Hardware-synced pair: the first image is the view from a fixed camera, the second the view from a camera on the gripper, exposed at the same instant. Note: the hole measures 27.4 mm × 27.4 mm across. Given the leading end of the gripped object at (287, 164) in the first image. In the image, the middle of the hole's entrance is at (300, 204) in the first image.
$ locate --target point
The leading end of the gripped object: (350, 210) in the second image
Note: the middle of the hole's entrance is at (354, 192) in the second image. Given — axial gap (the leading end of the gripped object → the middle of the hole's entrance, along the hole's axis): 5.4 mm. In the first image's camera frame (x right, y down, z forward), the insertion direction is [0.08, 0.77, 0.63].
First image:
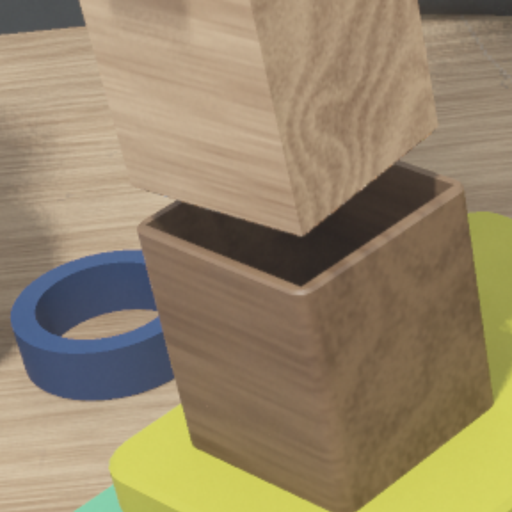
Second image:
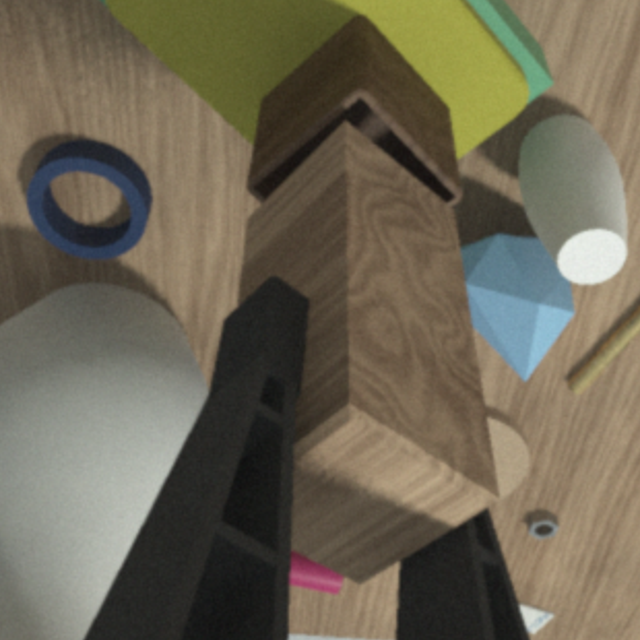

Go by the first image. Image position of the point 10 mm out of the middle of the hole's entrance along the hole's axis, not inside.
(286, 133)
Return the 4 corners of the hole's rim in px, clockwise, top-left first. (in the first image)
(145, 224), (299, 131), (454, 185), (301, 287)
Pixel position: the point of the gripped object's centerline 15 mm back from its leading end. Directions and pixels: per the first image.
(263, 54)
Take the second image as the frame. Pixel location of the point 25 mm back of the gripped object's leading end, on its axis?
(351, 295)
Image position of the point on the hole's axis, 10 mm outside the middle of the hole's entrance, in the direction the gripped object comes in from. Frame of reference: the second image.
(353, 221)
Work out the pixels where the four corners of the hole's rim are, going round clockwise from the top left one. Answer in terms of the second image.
(252, 187), (360, 96), (456, 196), (348, 274)
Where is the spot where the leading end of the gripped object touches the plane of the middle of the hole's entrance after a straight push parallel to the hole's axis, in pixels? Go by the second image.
(350, 194)
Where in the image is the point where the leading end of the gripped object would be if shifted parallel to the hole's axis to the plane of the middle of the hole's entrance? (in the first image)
(295, 202)
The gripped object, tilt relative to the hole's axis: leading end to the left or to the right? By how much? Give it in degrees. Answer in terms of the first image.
Right, 1°
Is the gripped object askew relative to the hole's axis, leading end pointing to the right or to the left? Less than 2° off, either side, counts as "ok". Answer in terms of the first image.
ok
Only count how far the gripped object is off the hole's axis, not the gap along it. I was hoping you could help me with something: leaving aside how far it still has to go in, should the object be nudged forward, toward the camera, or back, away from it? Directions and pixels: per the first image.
forward
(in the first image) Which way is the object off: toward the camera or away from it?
Away from the camera, 0.8 mm.
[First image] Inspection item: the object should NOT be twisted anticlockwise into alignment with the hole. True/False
True
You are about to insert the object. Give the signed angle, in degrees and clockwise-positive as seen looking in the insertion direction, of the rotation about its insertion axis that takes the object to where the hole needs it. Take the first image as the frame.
+5°
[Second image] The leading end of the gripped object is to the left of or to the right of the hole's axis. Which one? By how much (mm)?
Left, 0.7 mm
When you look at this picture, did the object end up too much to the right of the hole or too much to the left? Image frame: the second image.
left
